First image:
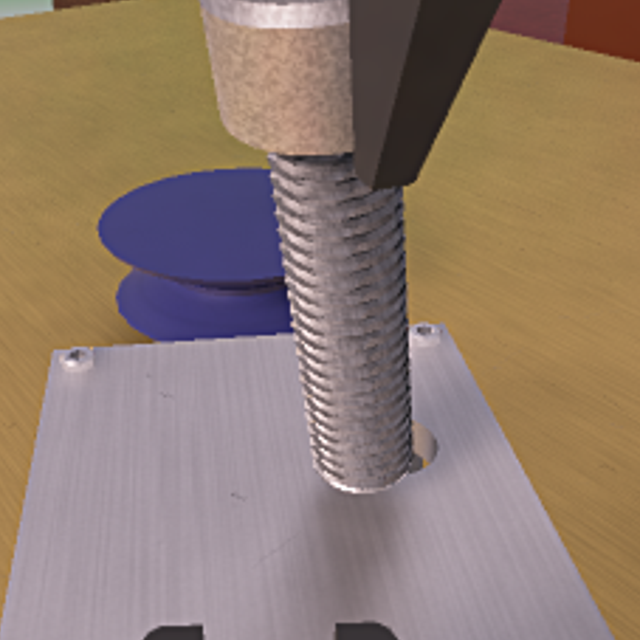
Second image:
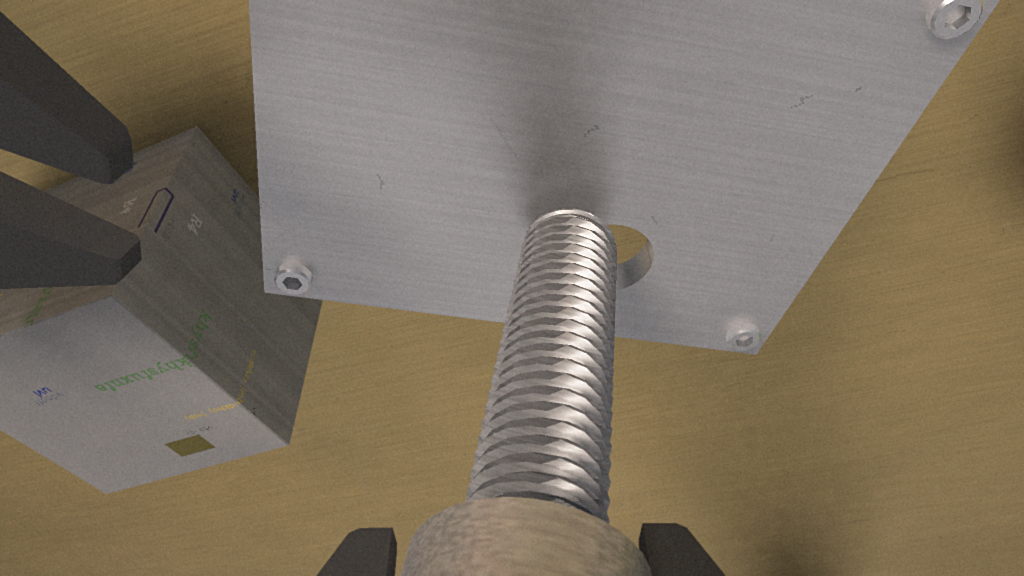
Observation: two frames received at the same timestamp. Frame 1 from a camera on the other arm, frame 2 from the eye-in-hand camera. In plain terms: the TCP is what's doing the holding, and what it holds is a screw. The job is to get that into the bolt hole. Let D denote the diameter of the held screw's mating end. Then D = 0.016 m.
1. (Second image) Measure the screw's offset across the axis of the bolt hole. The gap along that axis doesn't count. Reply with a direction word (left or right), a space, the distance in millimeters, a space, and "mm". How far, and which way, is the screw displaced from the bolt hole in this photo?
left 6 mm
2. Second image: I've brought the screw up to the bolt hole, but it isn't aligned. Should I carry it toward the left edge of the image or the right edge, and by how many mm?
The right edge, 6 mm
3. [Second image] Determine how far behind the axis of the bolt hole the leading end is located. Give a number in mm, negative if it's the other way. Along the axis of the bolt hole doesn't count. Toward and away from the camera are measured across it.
-9
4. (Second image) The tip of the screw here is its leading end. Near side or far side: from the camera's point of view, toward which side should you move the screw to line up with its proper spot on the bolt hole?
Far side
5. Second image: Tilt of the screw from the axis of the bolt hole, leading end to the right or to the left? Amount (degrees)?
7° right
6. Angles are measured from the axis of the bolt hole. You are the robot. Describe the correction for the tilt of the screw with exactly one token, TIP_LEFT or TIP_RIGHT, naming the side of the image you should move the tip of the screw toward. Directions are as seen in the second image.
TIP_LEFT
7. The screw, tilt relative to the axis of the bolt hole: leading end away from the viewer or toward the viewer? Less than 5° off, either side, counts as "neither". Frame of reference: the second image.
away
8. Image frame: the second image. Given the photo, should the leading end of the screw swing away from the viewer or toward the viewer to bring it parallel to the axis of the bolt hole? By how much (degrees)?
10° toward
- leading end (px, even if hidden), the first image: (363, 456)
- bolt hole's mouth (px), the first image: (387, 443)
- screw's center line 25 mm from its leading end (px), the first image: (351, 336)
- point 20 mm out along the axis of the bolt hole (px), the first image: (393, 341)
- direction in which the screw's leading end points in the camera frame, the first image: [0.13, 0.75, 0.65]
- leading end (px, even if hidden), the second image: (569, 247)
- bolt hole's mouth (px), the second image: (607, 259)
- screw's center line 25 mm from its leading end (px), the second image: (557, 344)
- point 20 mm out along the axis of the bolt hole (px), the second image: (619, 345)
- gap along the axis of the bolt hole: 5 mm
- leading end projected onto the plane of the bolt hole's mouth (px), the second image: (568, 228)
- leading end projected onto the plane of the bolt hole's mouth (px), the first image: (362, 480)
